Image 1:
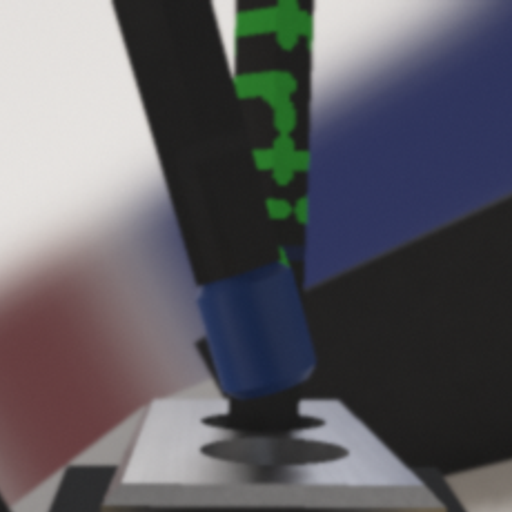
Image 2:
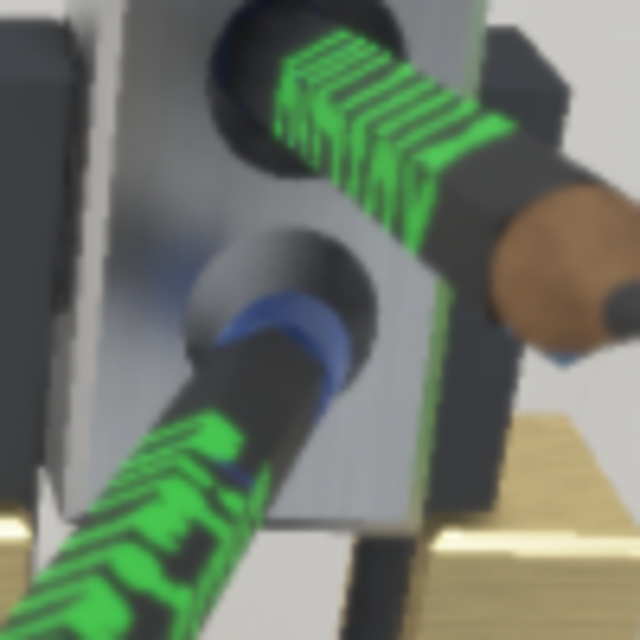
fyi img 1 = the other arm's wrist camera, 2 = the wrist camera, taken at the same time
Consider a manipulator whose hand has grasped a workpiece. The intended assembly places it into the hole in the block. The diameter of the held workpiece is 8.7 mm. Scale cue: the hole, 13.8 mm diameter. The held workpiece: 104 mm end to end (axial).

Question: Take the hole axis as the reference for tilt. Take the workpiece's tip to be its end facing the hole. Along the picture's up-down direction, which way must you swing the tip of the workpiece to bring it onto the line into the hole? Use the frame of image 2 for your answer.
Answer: Downward
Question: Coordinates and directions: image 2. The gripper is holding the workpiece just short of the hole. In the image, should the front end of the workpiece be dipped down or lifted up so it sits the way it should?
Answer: down
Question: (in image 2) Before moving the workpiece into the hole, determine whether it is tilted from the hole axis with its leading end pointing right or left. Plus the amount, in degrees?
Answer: right, 17.6°
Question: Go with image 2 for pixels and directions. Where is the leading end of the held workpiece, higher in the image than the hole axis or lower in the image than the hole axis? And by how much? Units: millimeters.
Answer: lower, 0.6 mm
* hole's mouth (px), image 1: (274, 450)
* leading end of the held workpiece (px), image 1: (271, 386)
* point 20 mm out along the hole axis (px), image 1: (280, 221)
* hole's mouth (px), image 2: (281, 324)
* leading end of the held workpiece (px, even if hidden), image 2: (287, 351)
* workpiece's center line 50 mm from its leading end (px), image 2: (143, 572)
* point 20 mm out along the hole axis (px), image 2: (330, 388)
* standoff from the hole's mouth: 5.9 mm
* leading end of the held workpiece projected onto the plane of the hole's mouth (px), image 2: (274, 333)
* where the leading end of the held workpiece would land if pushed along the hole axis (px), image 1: (270, 451)
